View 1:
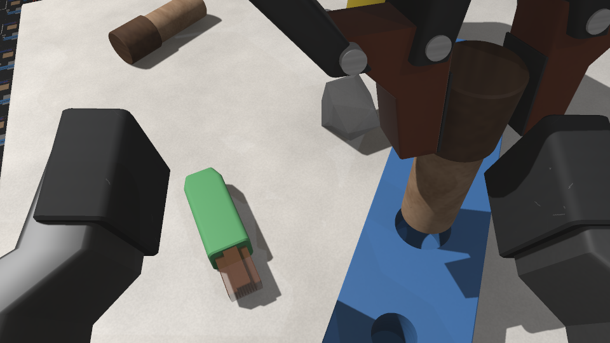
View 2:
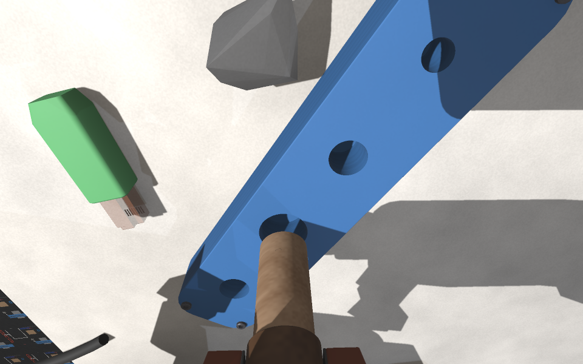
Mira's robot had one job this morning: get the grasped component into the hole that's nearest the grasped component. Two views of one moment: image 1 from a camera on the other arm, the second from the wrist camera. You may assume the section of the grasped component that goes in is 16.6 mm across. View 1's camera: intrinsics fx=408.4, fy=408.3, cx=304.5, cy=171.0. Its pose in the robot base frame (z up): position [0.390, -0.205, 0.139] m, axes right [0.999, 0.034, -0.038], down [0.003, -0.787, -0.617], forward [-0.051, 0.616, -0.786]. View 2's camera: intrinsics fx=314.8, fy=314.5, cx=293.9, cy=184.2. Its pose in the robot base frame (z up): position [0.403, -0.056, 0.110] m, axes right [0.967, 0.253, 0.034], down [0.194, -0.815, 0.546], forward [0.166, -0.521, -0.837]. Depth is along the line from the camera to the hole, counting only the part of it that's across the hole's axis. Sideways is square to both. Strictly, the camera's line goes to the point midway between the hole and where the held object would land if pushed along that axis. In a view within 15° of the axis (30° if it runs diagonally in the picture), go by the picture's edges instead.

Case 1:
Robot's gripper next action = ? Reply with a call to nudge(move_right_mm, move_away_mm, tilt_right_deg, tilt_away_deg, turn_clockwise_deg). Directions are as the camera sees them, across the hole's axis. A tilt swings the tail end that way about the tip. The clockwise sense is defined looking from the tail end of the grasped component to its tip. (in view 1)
nudge(0.0, 0.0, 0, 0, 0)
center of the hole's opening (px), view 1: (422, 224)
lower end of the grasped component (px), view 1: (427, 210)
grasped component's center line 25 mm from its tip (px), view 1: (446, 160)
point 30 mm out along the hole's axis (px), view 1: (443, 168)
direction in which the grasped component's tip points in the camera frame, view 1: [0.04, 0.62, 0.79]
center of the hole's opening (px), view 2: (283, 232)
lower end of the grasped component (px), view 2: (283, 249)
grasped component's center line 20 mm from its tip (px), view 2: (283, 296)
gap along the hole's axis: 9 mm
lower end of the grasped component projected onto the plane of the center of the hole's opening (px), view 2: (283, 232)
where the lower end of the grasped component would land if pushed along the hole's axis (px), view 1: (422, 224)
